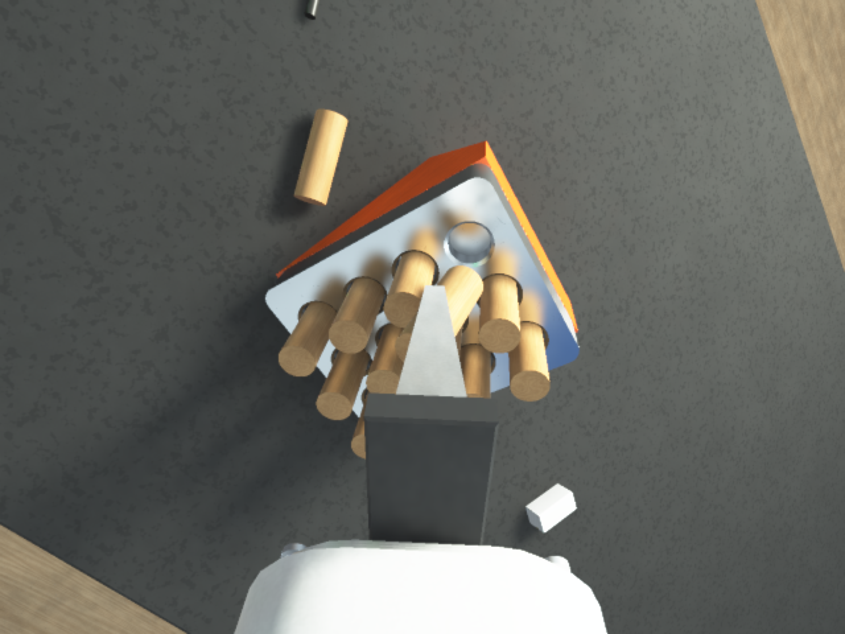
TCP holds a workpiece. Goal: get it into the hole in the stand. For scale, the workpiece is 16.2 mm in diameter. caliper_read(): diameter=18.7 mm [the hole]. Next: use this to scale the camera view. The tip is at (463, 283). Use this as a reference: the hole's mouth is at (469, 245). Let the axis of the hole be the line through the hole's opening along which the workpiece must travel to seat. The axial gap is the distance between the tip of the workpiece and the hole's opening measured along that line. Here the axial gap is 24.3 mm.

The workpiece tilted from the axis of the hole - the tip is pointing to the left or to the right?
right

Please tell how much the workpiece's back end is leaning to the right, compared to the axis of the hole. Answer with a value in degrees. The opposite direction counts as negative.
-17.5

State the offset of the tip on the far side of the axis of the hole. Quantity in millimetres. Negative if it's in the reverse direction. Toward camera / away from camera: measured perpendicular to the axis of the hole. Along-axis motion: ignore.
6.0

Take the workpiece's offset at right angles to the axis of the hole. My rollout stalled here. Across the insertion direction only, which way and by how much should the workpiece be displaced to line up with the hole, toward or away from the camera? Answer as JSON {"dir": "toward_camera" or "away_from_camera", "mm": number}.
{"dir": "toward_camera", "mm": 6.0}

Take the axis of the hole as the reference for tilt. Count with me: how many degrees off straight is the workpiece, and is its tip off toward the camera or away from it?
8.9 degrees, toward the camera.
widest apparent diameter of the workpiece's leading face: 41 px
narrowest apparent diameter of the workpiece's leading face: 32 px
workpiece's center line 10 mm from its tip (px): (454, 297)
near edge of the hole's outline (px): (471, 224)
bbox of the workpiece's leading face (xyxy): [444, 265, 483, 300]
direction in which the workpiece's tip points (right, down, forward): [0.41, -0.58, 0.70]
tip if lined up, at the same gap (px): (467, 269)
